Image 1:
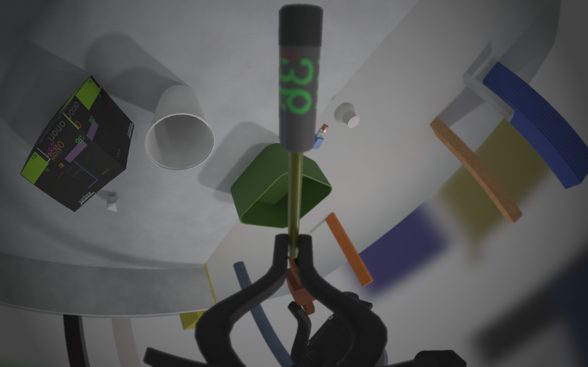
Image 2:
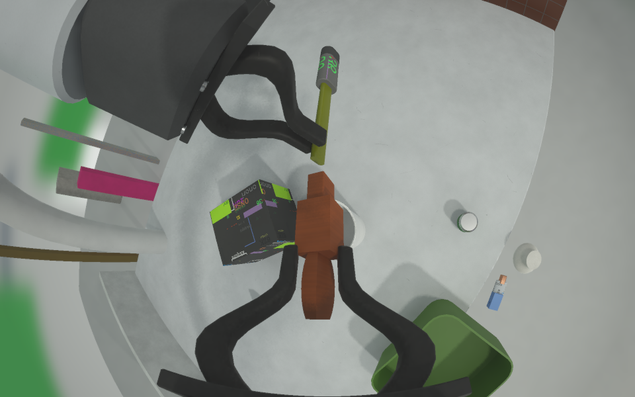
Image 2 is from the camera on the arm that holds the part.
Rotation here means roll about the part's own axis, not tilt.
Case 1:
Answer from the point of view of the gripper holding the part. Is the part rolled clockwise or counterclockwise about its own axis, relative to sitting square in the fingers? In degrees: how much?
Counterclockwise, 25°
